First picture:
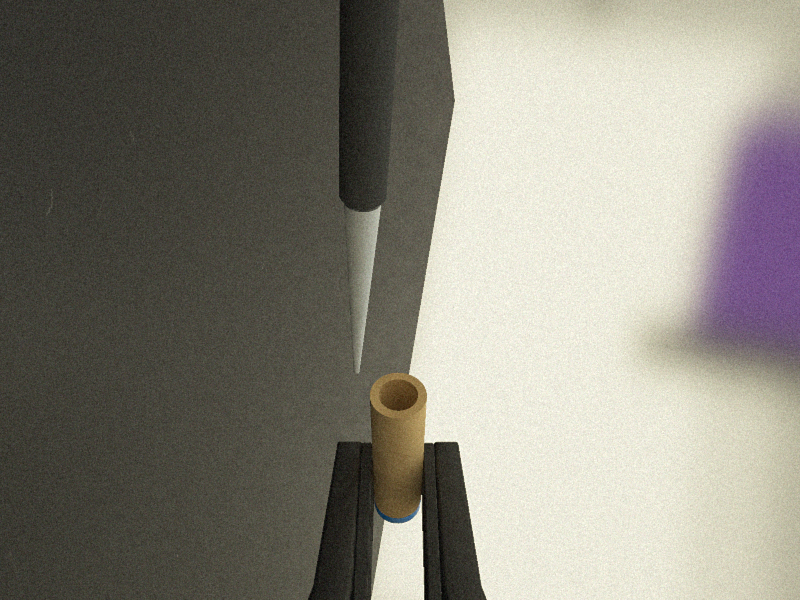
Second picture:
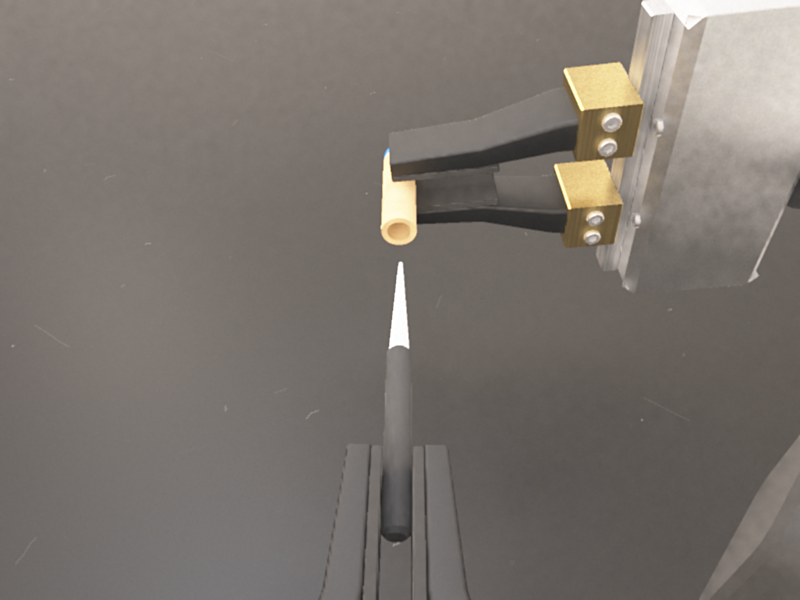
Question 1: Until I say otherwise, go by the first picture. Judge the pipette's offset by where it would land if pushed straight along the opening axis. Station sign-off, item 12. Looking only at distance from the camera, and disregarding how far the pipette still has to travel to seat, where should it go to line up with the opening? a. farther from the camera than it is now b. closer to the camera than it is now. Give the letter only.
b

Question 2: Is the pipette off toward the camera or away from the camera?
away from the camera

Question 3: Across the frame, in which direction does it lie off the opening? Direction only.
left

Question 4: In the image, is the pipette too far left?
Yes

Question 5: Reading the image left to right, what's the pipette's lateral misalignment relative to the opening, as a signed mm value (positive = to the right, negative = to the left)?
-7 mm

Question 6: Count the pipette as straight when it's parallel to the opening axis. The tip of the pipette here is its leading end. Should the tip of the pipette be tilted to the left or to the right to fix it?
The tip should be tilted to the right.

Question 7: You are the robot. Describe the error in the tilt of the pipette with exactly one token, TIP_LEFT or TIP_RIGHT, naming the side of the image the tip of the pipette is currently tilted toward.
TIP_LEFT
